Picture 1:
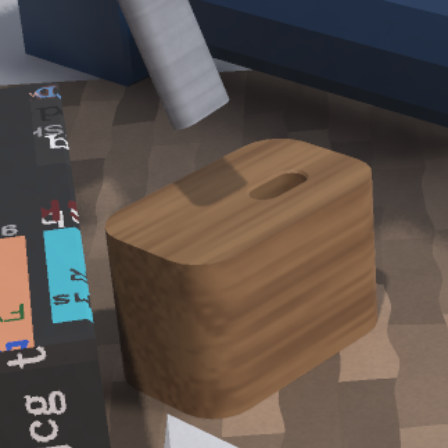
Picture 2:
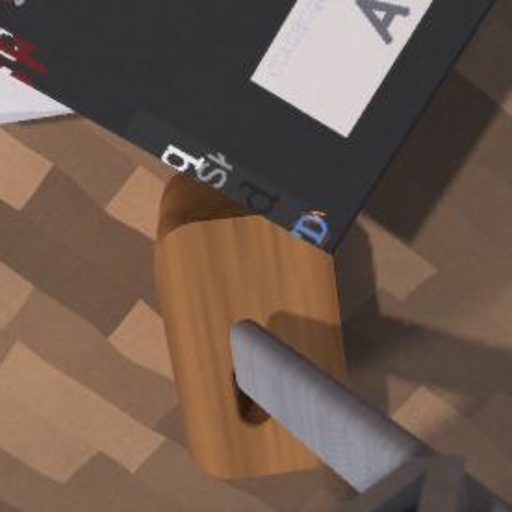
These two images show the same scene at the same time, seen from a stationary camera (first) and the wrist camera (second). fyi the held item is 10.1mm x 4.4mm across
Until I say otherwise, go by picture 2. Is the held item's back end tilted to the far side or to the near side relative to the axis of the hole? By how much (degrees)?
9° to the near side
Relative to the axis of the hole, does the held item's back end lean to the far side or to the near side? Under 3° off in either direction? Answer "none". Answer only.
near side
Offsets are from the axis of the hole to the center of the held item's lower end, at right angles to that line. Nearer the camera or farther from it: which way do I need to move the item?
Farther from it.
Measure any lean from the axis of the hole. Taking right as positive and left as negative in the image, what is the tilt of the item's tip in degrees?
-17°
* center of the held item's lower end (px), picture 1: [201, 114]
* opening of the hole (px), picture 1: [277, 184]
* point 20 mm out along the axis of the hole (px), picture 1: [268, 60]
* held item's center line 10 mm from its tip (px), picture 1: [174, 49]
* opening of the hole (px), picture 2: [253, 393]
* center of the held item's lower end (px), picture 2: [249, 356]
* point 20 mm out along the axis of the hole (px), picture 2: [256, 460]
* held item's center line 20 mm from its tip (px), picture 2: [303, 399]
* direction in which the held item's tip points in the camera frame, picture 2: [-0.48, -0.29, 0.82]
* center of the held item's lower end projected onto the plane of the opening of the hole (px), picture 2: [247, 308]
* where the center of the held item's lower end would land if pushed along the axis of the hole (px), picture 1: [210, 215]
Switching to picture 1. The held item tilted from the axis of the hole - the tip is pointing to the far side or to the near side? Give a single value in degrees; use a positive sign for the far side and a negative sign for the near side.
-9
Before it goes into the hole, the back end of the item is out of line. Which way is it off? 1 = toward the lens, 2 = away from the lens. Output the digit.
2
